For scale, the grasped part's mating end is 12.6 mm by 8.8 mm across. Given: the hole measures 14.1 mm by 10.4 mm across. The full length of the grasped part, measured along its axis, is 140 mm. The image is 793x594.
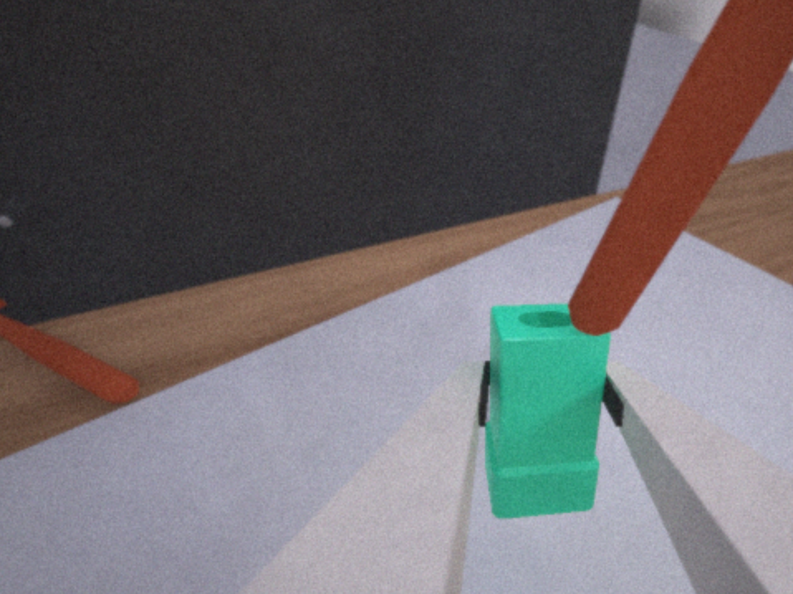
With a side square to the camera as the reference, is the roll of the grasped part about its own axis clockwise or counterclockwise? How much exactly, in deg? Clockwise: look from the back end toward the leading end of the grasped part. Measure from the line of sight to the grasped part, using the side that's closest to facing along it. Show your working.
Across its leading end, its midline runs from [571, 321] to [602, 331]
Square to the camera, that would run from [572, 317] to [602, 334]
So it's rolled about 18° counterclockwise
So: counterclockwise, 18°

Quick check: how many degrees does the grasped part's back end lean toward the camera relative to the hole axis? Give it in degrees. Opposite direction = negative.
19

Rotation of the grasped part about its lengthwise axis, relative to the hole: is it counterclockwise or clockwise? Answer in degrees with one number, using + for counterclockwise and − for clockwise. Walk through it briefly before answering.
Across its leading end, its midline runs from [571, 321] to [602, 331]
Matched to the hole, that would run from [572, 323] to [602, 328]
So it's rolled about 14° clockwise
So: -14

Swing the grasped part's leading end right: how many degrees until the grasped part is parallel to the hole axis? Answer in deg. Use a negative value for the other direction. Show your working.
Leading end at [587, 326]
50 mm back along its center line: [724, 91]
If it were straight, that would be at [615, 67]
The difference has a component of 97.0 px right
At about 6.38 px/mm, that's 97.0 / 6.38 = 15.2 mm
Its back end leans asin(15.2 / 50) = 18° that way, so its leading end points left
So: 18

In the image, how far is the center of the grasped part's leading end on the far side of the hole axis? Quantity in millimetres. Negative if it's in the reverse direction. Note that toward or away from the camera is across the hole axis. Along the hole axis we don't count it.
-6.4

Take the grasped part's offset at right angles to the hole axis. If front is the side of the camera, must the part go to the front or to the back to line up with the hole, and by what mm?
To the back, 6.4 mm.

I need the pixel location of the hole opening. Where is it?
[546, 319]

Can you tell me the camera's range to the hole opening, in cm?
10.6 cm

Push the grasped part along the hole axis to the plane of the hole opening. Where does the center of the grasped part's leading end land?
[586, 332]
